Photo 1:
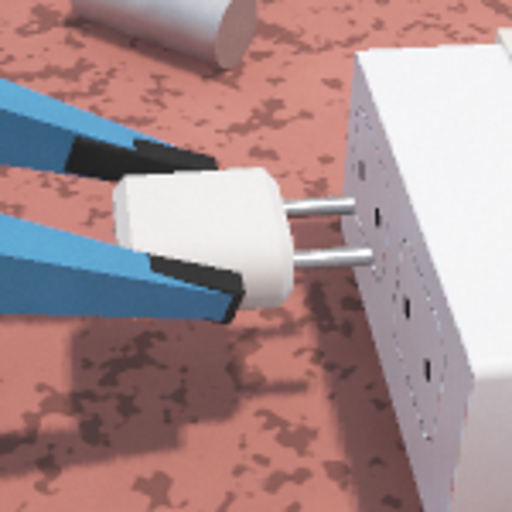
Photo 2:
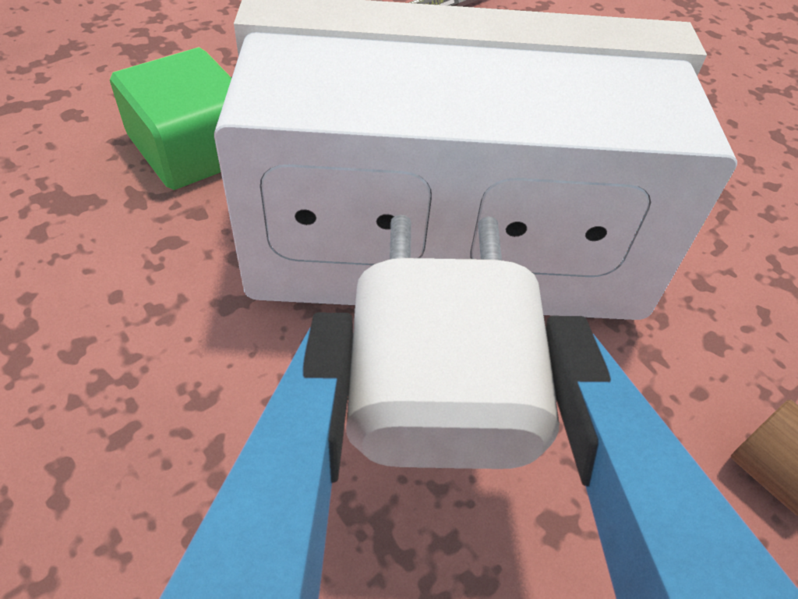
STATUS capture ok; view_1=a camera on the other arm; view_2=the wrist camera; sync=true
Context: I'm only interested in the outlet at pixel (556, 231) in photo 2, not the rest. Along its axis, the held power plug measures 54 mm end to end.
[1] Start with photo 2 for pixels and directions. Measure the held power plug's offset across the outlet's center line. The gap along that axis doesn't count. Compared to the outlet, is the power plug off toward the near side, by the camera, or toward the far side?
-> Toward the near side, 14 mm.

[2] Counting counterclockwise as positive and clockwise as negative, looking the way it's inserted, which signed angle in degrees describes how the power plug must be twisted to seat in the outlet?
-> -3°

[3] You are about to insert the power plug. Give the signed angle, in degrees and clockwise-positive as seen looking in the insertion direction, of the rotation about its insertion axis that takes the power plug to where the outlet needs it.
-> +3°

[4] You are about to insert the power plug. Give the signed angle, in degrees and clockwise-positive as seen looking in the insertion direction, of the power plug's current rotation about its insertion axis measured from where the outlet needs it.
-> -3°

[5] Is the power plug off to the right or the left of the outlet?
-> It's off to the left.
